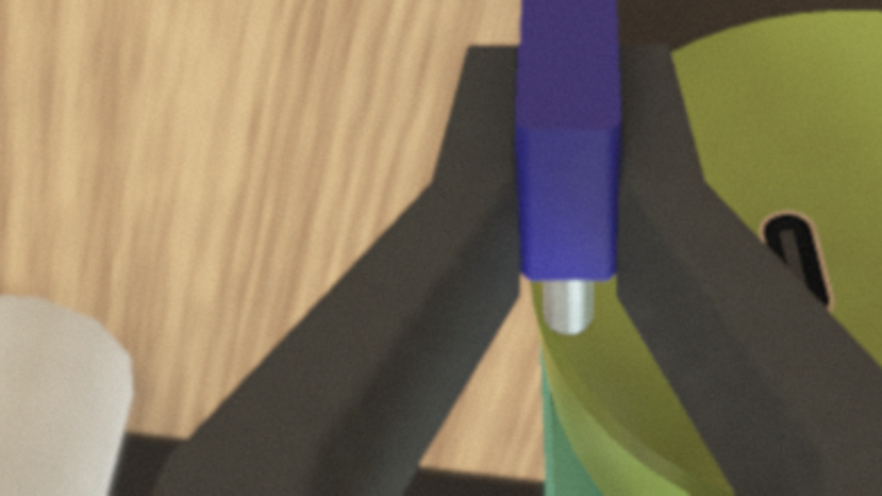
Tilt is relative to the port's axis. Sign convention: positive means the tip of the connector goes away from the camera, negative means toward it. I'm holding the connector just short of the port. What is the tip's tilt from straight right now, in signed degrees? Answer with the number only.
3

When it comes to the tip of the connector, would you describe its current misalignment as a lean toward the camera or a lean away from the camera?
Away

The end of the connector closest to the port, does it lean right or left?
It leans left.

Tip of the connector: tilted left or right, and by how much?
Left by 7°

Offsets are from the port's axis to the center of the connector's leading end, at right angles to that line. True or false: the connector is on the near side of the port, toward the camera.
True

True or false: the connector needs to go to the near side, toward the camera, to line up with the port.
False

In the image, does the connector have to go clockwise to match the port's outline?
No.

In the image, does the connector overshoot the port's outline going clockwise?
Yes.

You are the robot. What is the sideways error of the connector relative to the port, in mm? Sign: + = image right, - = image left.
-21.8 mm

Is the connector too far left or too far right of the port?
left
